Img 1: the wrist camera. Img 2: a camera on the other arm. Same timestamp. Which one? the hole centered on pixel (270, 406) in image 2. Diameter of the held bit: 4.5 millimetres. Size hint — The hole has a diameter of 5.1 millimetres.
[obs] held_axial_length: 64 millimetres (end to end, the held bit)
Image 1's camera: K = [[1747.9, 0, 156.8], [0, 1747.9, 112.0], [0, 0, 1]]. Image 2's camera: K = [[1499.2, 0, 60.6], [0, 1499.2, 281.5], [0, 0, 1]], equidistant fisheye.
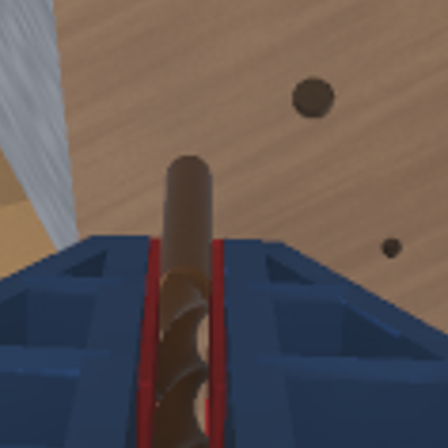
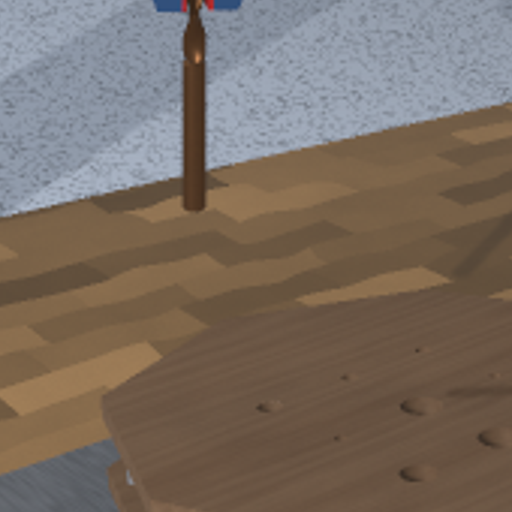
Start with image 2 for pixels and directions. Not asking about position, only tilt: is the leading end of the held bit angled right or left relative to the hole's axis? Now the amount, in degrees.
4° left

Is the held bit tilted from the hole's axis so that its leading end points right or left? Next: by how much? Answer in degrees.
4° left

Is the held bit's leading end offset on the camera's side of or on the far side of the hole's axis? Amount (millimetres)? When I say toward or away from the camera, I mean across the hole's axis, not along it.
1.5 mm to the camera's side

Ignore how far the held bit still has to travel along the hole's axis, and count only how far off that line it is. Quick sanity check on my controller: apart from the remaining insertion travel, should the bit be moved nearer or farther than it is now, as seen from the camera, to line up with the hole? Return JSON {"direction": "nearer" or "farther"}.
{"direction": "farther"}

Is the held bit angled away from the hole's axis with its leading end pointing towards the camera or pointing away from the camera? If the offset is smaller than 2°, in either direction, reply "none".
Away

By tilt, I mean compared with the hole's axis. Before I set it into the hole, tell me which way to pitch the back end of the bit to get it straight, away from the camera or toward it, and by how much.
Away from the camera by 5°
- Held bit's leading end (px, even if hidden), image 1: [188, 175]
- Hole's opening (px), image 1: [314, 98]
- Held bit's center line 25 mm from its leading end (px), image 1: [185, 275]
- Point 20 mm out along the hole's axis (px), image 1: [314, 134]
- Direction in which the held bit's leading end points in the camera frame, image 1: [0.03, -0.31, 0.95]
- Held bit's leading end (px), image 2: [194, 208]
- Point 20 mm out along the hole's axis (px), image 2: [265, 310]
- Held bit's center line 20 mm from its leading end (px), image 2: [194, 105]
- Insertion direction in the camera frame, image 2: [0.09, 0.95, 0.31]
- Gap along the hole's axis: 41.3 mm
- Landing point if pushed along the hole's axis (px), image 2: [208, 413]
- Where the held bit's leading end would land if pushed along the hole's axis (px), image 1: [213, 93]

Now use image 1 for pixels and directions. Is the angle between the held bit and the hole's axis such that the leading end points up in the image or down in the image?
Up

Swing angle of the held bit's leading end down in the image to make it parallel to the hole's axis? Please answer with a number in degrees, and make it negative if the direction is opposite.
6

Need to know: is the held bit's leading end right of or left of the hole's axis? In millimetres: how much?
12.3 mm left
